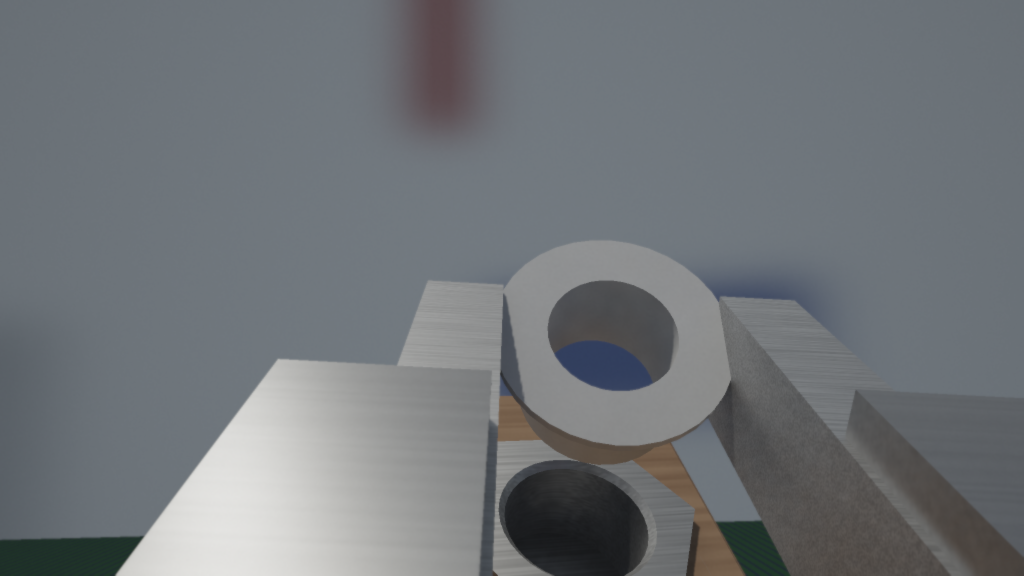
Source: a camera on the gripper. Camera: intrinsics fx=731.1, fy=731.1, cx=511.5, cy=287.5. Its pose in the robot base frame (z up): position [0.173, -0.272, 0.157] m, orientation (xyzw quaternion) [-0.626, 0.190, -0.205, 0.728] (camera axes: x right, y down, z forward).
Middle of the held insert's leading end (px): (596, 389)
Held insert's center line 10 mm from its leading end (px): (604, 362)
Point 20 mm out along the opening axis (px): (596, 446)
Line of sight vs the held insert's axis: 30.0 deg
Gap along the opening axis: 3.43 cm
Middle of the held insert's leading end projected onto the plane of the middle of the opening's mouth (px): (564, 516)
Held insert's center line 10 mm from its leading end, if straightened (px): (607, 346)
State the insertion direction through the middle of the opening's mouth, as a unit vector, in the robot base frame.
[0.20, 0.60, -0.77]
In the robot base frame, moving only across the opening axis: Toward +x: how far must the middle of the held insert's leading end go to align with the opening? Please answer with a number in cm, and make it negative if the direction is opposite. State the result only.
+0.26
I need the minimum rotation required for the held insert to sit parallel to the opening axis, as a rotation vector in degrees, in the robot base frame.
[-19, 14, 6]
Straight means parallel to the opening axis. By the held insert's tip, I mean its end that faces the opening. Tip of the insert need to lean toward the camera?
Yes
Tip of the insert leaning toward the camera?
No
